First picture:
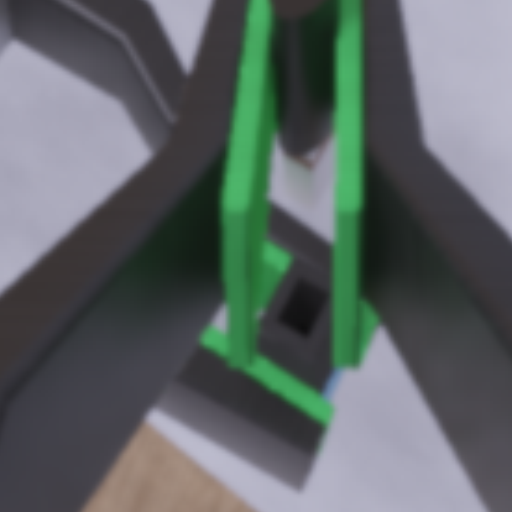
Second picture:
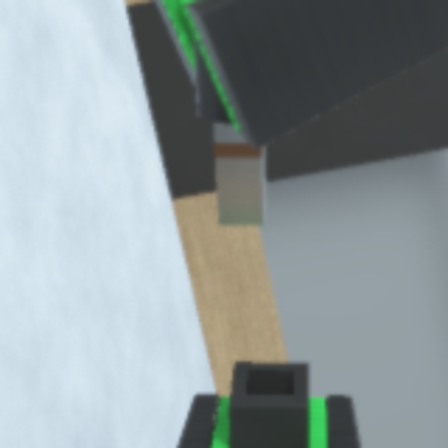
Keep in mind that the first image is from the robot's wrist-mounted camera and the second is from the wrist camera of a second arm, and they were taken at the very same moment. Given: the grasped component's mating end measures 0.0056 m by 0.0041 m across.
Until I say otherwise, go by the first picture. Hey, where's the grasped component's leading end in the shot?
[311, 184]
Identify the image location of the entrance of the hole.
[303, 307]
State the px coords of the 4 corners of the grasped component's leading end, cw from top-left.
[308, 157], [336, 173], [313, 213], [284, 196]
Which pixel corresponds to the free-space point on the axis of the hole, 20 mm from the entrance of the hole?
[301, 234]
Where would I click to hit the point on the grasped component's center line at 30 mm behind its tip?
[305, 38]
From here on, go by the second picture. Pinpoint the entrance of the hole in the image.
[270, 382]
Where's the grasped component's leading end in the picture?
[242, 216]
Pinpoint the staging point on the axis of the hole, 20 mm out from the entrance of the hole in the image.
[269, 255]
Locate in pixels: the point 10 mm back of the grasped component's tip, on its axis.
[239, 145]
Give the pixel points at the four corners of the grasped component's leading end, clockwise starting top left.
[222, 208], [266, 208], [263, 225], [218, 225]
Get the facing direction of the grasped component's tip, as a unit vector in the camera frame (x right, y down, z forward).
[0.00, 0.92, 0.39]
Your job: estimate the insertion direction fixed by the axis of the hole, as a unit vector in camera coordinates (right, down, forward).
[-0.02, 0.93, 0.37]
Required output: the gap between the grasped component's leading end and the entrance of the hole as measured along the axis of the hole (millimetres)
25.9 mm
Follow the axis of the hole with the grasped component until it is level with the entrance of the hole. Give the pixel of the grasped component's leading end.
[245, 383]
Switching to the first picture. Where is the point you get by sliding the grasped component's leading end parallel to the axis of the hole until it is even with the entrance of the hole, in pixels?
[312, 281]
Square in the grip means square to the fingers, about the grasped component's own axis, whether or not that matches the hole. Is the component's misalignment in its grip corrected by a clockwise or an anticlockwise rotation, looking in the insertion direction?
Anticlockwise
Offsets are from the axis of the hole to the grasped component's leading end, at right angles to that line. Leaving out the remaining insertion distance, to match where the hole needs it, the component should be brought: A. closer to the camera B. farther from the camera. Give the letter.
A
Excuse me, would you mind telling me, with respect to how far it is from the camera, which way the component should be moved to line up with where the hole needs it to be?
Nearer the camera
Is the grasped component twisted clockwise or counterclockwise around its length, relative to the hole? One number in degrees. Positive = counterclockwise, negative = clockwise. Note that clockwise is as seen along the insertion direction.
-2
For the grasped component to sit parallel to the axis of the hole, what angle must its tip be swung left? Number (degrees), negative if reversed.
1
